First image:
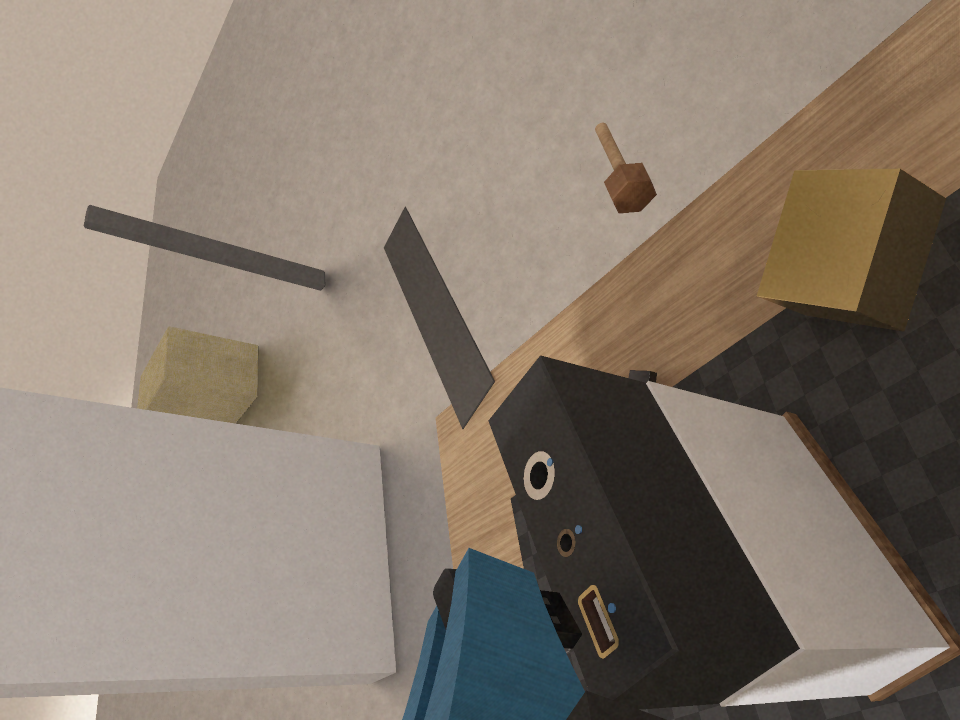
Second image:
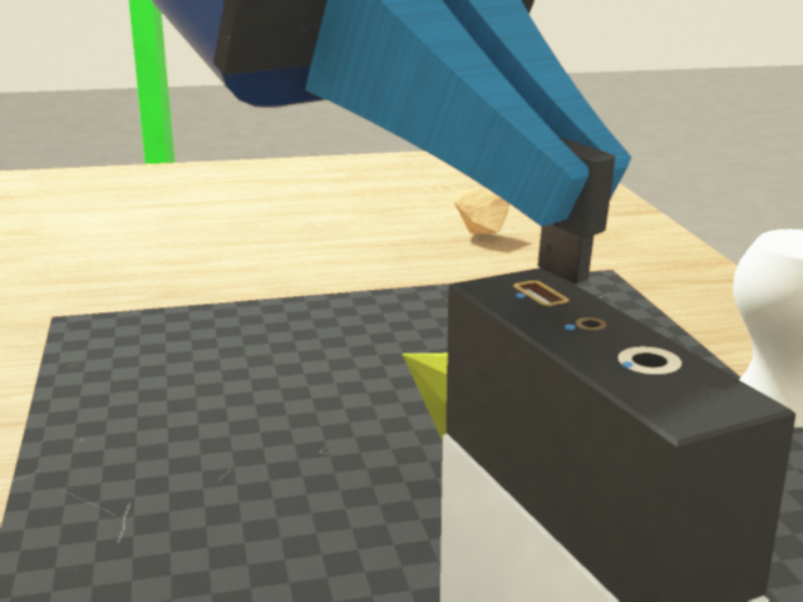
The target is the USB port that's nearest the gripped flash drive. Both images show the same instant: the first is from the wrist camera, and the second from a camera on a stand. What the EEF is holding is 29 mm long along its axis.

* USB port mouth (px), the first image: (597, 620)
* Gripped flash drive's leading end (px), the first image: (566, 620)
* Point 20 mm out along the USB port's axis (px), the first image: (524, 619)
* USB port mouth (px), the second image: (540, 292)
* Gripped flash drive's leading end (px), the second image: (562, 273)
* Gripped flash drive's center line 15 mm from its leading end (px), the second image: (569, 211)
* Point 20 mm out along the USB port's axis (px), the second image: (545, 208)
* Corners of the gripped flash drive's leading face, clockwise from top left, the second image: (536, 266), (549, 262), (589, 280), (575, 285)
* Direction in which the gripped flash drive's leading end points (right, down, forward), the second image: [-0.04, 0.90, 0.44]
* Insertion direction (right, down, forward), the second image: [0.00, 0.92, 0.38]
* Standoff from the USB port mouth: 5 mm
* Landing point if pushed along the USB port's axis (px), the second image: (561, 293)
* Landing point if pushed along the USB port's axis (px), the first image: (583, 620)
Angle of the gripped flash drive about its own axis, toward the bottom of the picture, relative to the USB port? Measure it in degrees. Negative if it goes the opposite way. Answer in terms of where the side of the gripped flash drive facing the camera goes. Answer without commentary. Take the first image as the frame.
-13.9
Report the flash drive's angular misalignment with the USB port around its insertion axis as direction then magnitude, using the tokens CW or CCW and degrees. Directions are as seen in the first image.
CCW 13.9
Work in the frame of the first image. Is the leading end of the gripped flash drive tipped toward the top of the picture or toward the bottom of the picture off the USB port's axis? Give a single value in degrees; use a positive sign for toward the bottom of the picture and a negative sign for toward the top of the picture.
3.5
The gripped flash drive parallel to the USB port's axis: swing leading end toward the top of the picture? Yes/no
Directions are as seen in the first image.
Yes
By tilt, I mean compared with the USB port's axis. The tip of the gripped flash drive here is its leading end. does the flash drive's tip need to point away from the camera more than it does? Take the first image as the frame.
yes
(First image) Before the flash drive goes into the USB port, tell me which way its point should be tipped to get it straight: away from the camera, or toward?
Away
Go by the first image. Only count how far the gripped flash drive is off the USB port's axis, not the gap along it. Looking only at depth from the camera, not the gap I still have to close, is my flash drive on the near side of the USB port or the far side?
It's on the far side.
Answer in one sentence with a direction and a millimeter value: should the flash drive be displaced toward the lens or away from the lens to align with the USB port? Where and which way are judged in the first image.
It should be displaced 5 mm toward the lens.
